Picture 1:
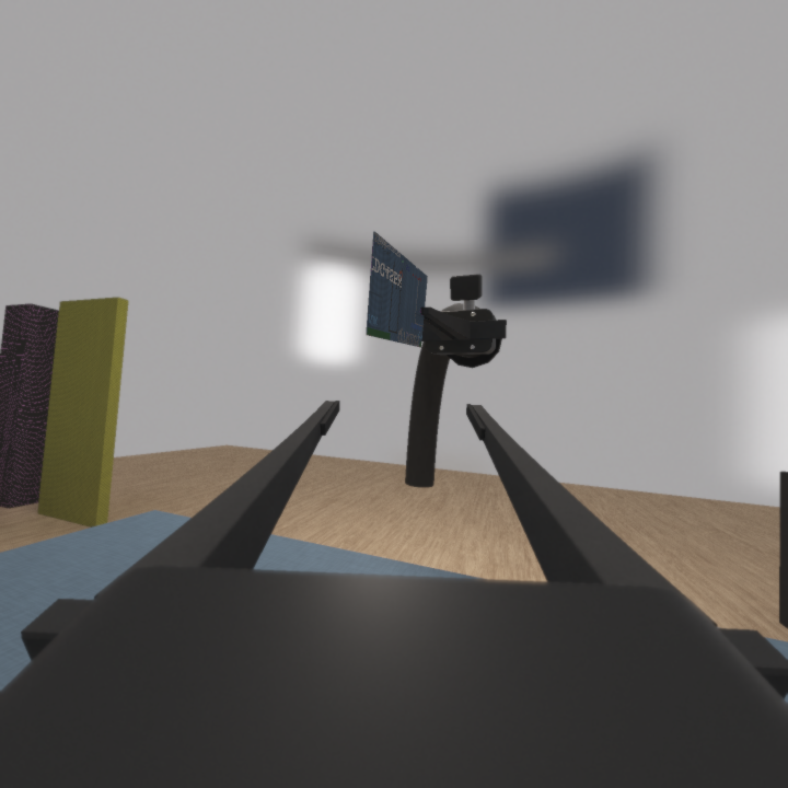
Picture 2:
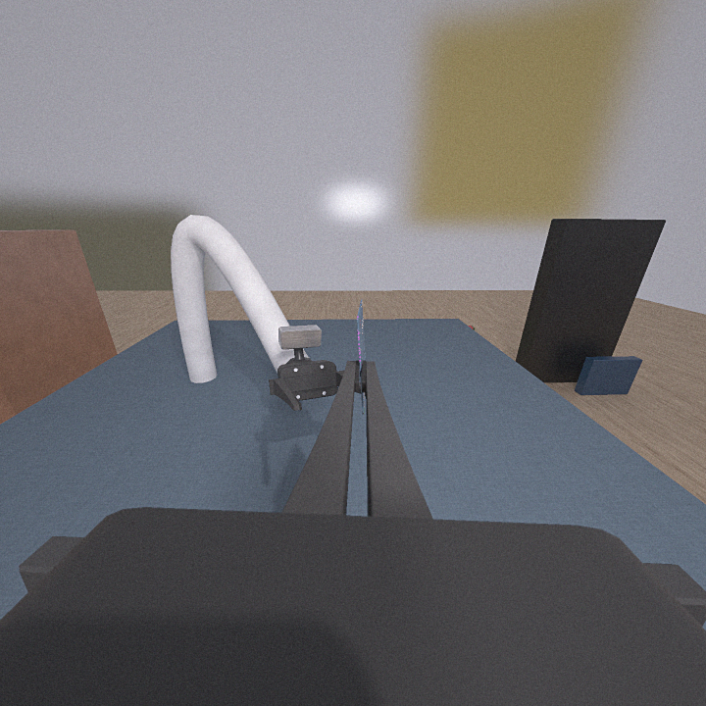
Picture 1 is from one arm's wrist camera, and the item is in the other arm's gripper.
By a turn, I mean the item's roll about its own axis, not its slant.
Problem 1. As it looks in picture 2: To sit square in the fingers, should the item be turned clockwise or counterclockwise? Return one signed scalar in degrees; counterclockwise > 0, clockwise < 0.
-4.7
